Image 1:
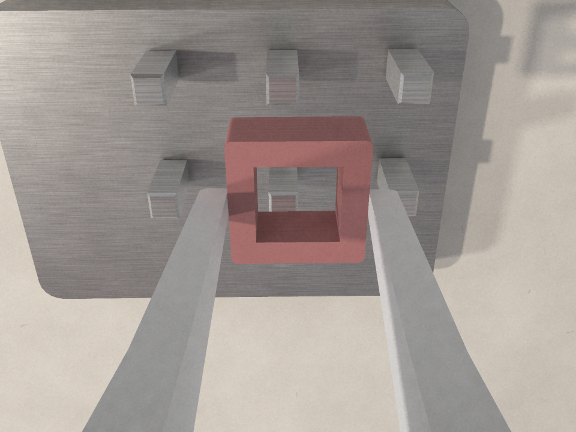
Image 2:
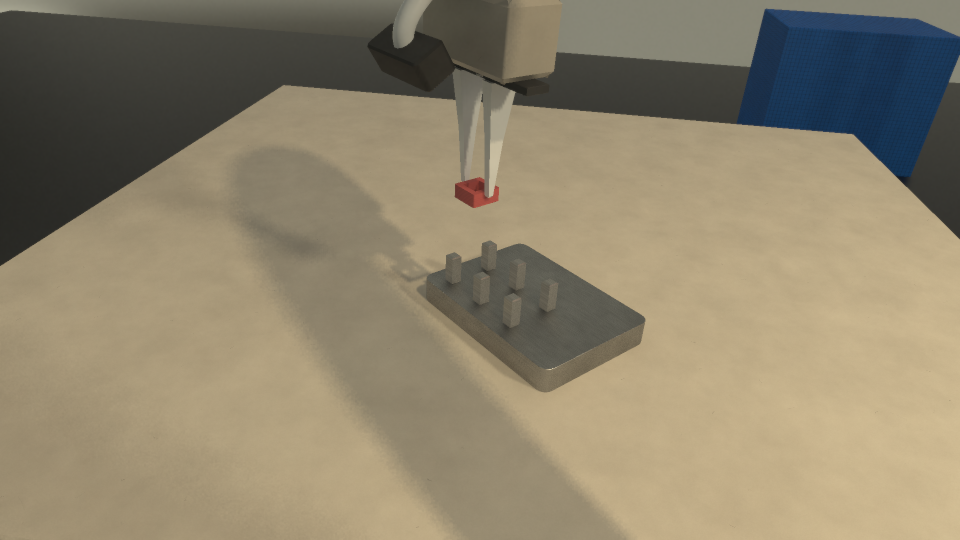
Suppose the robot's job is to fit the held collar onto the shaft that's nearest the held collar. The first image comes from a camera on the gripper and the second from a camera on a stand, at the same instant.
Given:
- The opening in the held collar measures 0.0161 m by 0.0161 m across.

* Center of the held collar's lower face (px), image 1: (296, 176)
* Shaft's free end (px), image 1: (282, 90)
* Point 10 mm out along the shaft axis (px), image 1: (282, 101)
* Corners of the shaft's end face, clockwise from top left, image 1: (268, 77), (296, 77), (295, 102), (269, 103)
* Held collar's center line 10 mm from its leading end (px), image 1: (298, 201)
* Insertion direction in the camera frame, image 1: [-0.01, -0.52, 0.86]
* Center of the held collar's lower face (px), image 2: (476, 199)
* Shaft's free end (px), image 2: (482, 275)
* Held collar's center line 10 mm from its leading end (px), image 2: (476, 187)
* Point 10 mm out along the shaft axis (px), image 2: (482, 265)
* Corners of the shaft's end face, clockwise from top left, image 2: (475, 274), (482, 271), (488, 275), (481, 278)
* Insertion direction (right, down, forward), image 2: [-0.04, 0.86, 0.51]
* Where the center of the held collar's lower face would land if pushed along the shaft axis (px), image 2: (473, 276)
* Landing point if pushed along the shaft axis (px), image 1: (291, 66)

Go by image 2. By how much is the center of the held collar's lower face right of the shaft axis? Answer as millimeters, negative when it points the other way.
-7.5

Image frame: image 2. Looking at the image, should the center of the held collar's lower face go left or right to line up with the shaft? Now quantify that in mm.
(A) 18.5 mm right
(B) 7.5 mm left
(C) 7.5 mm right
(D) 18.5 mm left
C

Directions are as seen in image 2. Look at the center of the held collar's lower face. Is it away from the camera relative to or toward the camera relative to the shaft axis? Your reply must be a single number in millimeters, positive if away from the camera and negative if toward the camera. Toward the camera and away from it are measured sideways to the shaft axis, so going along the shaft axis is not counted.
-2.7

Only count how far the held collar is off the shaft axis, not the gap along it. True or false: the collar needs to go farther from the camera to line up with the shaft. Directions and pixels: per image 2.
True

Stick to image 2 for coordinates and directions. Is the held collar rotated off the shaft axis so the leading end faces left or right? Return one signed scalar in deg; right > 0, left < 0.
0

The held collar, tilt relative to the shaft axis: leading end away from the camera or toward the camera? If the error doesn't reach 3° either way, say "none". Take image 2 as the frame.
none
